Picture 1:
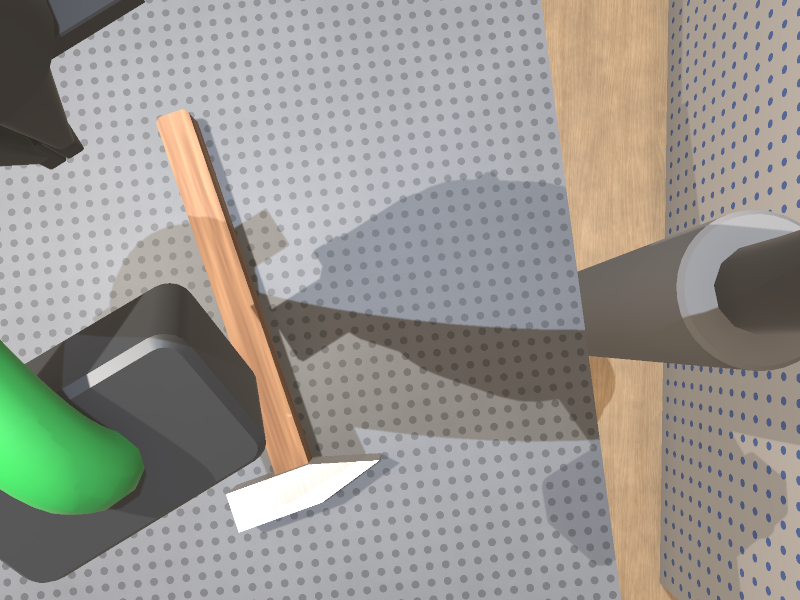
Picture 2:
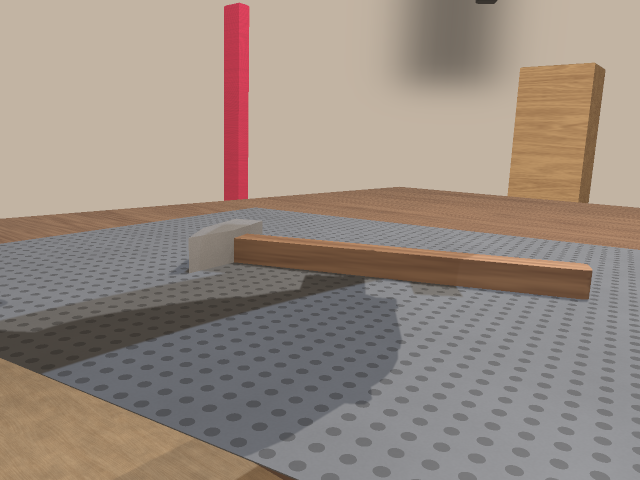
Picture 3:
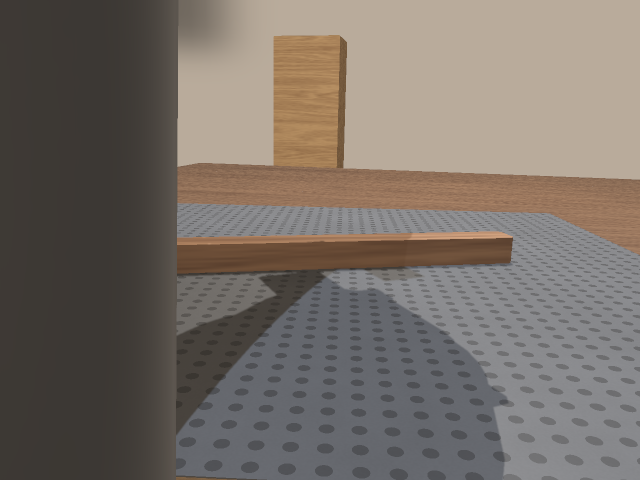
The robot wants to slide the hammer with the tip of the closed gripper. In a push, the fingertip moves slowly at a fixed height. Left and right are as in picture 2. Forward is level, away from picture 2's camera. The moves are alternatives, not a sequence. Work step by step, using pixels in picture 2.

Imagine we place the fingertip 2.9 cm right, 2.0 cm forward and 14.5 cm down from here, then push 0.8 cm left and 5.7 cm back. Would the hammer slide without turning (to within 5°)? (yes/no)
Center of mass: (250, 244)
Path: (501, 254) to (523, 276)
Looking along the push, its line passes 16.3 cm left of the center of mass.
Pushing on the left turns it clockwise.
Answer: no

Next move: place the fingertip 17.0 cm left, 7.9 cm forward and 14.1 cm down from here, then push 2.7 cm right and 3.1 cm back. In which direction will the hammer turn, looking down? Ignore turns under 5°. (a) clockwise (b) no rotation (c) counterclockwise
Center of mass: (250, 244)
Path: (208, 223) to (239, 231)
The line of the push goes through the center of mass.
That leaves almost no lever to turn it.
Answer: b

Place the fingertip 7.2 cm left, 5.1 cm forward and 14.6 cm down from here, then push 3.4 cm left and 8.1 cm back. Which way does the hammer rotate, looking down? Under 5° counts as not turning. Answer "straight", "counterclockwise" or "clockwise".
Center of mass: (250, 244)
Path: (341, 241) to (284, 267)
Looking along the push, its line passes 5.2 cm left of the center of mass.
Pushing on the left turns it clockwise.
Answer: clockwise

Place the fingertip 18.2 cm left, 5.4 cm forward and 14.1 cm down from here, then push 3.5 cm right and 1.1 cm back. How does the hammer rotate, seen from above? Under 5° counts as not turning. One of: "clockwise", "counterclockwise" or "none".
Center of mass: (250, 244)
Path: (183, 228) to (230, 232)
The line of the push goes through the center of mass.
That leaves almost no lever to turn it.
Answer: none

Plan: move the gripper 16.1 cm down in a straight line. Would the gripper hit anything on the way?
Path of the gripper's tip: (487, 0) to (463, 285)
Height above the table: 15.8 cm to -0.3 cm
After 14.3 cm, a finger hits the hammer at (473, 254).
Answer: Yes
